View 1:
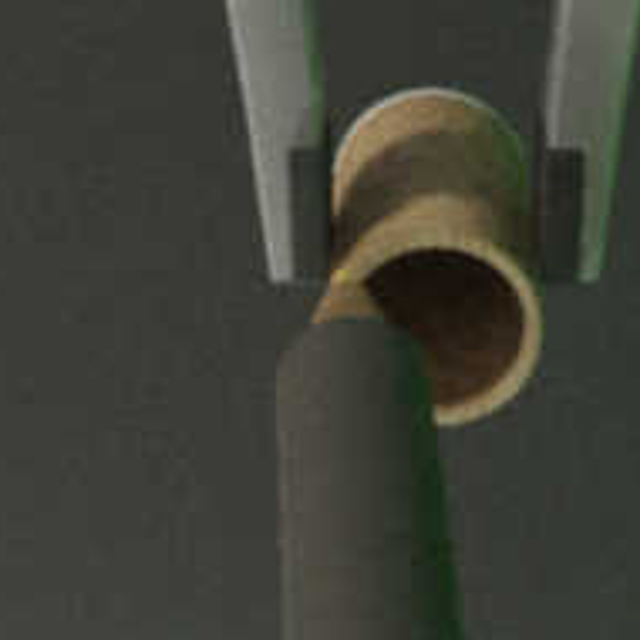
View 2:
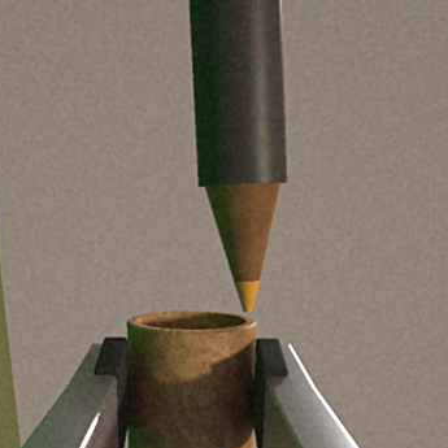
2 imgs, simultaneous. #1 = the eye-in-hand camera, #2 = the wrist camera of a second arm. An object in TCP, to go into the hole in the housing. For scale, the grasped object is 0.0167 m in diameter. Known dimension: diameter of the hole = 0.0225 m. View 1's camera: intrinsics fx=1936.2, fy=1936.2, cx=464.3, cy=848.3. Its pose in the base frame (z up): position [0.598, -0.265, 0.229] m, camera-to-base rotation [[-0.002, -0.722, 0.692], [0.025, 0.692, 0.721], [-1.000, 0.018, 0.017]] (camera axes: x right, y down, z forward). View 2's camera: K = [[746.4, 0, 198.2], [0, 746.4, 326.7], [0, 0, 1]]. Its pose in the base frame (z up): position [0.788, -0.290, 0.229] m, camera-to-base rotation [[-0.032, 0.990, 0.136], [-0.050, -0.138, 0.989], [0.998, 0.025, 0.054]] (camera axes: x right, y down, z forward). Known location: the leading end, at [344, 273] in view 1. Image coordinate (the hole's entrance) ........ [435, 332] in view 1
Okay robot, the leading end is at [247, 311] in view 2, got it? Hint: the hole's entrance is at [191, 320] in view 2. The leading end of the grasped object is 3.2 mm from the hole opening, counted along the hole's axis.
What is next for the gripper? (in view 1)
Swing the object's rear end 3° left, pivoting on its leading end. Shift the object 10.9 mm right and 9.3 mm farther from the camera. Then push it straight in.
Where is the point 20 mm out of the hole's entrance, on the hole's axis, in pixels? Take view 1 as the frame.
[438, 420]
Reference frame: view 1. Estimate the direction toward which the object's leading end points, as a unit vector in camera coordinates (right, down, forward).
[-0.09, -0.71, 0.70]
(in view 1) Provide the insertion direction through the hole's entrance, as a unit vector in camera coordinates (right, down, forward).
[-0.03, -0.70, 0.72]
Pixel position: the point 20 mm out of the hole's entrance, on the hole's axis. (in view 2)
[192, 221]
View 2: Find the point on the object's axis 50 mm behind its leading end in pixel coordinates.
[236, 39]
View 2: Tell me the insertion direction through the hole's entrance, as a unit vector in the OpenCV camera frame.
[-0.01, 0.99, 0.17]
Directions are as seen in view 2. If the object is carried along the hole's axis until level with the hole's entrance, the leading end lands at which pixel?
[247, 328]
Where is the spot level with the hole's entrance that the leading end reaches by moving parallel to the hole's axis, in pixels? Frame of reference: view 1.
[345, 260]
